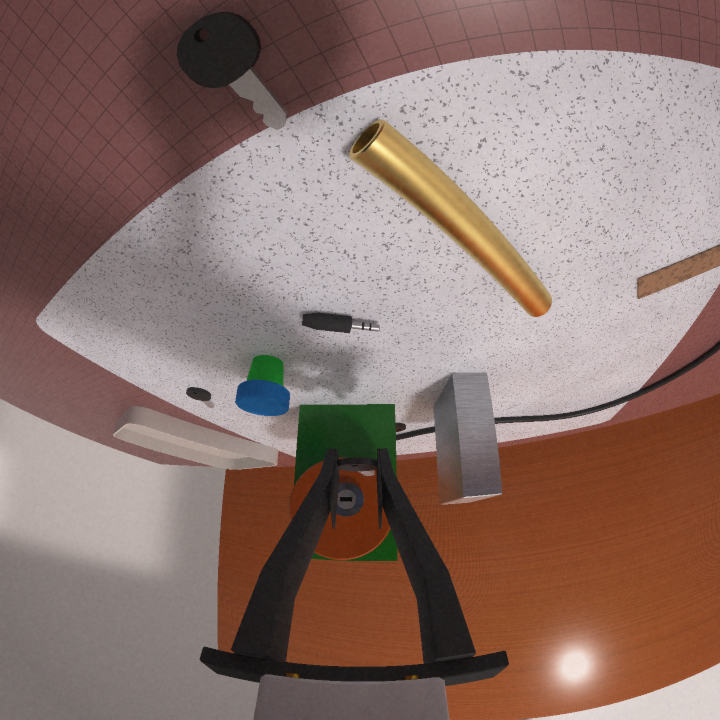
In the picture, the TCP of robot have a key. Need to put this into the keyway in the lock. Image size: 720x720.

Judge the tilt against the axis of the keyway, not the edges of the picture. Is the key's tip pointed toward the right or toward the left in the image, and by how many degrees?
Toward the right, 10°

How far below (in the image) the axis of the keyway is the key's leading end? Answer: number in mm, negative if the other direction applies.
-15

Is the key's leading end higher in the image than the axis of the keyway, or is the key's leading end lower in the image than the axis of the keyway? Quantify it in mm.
higher, 15 mm
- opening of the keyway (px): (346, 499)
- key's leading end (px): (369, 473)
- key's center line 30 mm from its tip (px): (357, 464)
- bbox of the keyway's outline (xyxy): [340, 496, 352, 501]
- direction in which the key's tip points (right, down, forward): [0.24, 0.48, 0.84]
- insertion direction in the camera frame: [0.06, 0.48, 0.88]
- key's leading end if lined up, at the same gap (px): (343, 497)
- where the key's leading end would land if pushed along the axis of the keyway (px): (370, 477)
